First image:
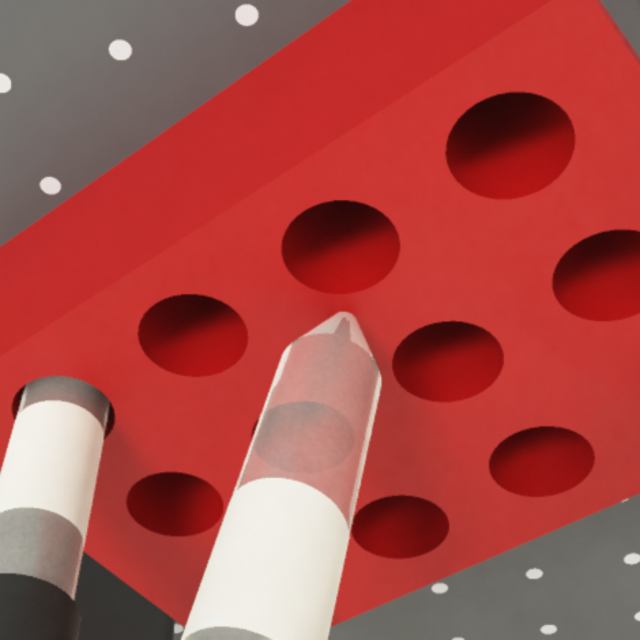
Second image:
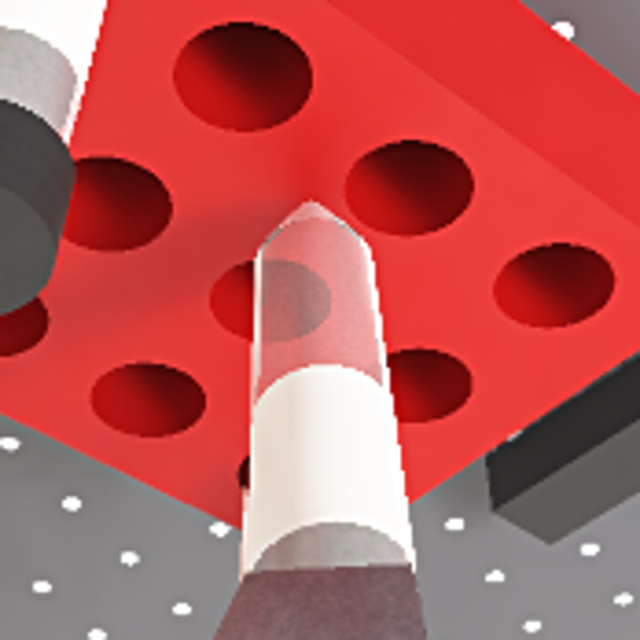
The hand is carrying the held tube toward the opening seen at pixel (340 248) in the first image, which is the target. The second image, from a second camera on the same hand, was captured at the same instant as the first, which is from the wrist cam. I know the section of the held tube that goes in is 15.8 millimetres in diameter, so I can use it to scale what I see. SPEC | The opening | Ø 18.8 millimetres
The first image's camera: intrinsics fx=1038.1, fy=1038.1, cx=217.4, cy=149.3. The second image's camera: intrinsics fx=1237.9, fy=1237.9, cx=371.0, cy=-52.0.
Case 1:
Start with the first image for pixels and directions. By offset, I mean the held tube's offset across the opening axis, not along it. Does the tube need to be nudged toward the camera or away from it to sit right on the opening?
Toward it

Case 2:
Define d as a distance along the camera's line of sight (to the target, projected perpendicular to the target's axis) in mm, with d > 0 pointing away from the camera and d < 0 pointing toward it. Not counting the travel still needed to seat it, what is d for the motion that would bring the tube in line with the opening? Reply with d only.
-15

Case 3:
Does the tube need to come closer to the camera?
Yes.

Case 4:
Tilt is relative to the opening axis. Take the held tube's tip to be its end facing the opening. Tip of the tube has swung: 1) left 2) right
2

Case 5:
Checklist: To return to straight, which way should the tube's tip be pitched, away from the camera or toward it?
The tip should be pitched 6° toward the camera.

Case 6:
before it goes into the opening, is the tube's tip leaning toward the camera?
no

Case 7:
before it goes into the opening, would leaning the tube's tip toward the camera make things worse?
no
